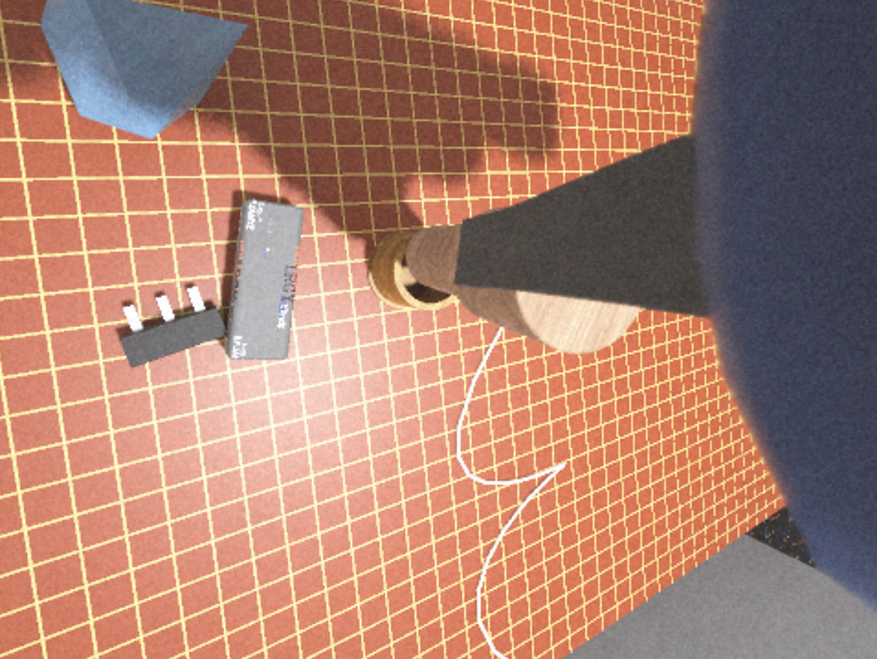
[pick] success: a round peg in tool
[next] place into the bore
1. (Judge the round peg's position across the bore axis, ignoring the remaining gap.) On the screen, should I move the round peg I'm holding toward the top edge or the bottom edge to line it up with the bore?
bottom
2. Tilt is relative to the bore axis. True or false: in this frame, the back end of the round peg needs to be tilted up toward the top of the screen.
True
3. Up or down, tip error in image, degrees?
Up 3.0°
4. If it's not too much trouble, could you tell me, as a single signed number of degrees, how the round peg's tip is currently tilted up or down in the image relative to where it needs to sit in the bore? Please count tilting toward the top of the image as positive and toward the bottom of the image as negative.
+3.0°
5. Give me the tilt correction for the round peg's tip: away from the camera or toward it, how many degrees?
Toward the camera, 7.8°
